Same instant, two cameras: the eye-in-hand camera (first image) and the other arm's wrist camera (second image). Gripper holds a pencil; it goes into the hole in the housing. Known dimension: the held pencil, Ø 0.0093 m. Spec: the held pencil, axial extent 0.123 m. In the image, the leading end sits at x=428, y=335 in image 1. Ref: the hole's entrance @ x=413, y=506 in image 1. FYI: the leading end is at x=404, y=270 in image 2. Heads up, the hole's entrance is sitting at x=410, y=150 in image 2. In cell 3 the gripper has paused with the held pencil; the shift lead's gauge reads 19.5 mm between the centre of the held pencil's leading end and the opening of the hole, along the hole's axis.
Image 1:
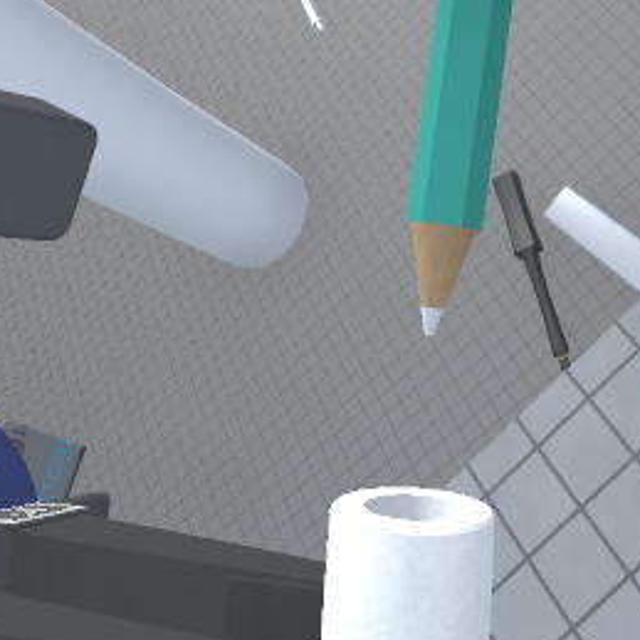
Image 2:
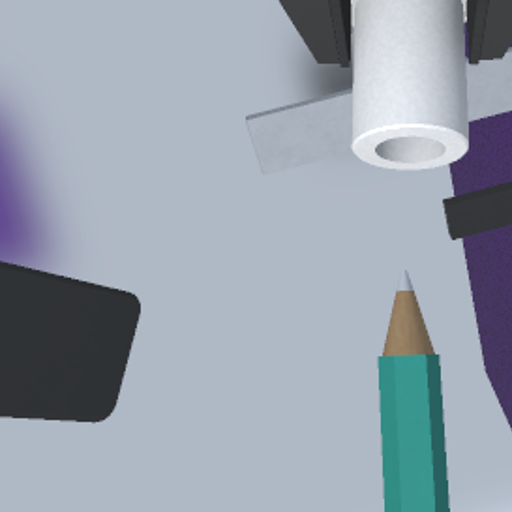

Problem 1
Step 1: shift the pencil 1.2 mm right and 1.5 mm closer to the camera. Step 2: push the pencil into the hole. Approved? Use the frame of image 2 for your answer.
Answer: No. Tilt the pencil's rear end 3 deg left and 4 deg closer to the camera, pivoting on its leading end. Then make that move, and guide it straight in.
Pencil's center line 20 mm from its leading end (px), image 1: x=452, y=167
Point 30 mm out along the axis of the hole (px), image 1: x=428, y=245
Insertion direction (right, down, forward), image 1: [-0.06, 0.99, -0.16]
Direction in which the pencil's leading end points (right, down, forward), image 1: [-0.14, 0.98, -0.16]
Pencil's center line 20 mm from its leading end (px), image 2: x=411, y=405
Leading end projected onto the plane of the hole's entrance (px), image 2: x=403, y=153
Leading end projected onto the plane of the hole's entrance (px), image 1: x=418, y=511
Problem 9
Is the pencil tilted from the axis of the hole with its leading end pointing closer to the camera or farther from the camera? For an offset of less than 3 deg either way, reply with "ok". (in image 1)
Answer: ok
